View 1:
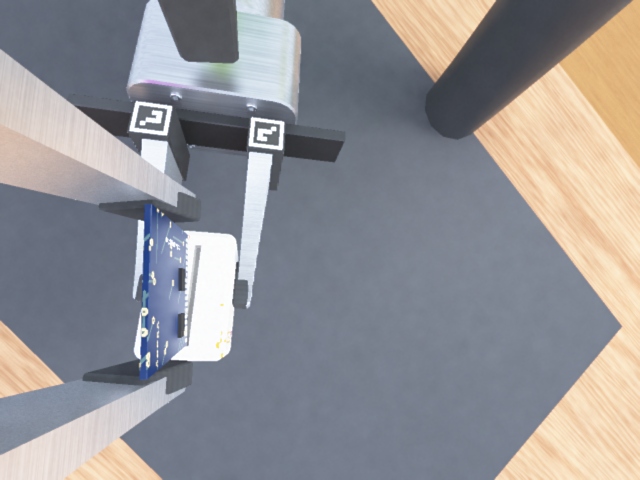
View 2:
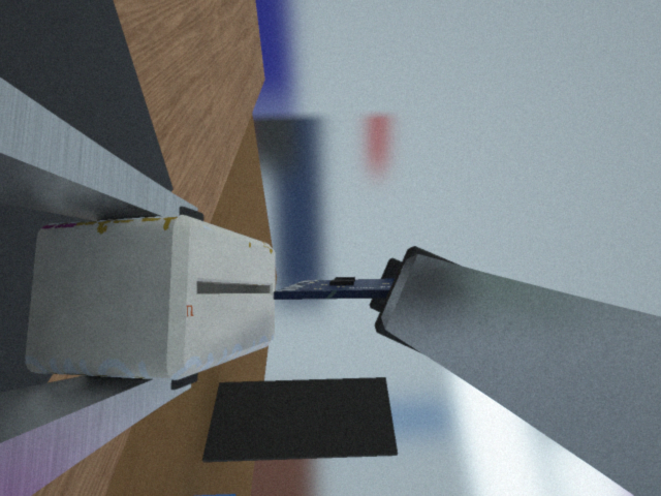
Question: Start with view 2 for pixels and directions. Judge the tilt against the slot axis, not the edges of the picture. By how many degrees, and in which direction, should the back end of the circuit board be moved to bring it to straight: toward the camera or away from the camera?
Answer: 7.6°, toward the camera

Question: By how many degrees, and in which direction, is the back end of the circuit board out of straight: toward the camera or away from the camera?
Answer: 7.6°, away from the camera
